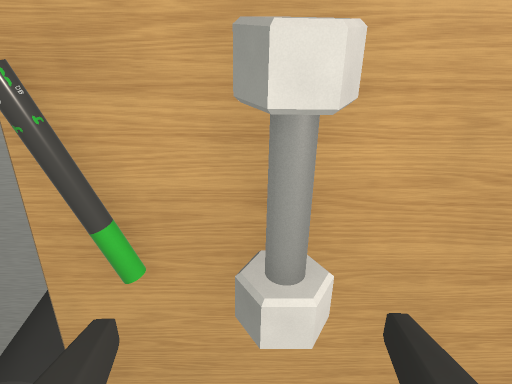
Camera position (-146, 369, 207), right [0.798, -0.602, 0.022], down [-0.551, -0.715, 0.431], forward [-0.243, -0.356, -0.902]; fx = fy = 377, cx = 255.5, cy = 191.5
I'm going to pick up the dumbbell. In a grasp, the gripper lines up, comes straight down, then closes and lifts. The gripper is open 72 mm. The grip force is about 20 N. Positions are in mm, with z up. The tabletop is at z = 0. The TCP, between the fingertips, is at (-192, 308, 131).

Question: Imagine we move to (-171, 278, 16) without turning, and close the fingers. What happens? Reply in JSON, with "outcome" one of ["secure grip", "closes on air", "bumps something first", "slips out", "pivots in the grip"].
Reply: {"outcome": "secure grip"}
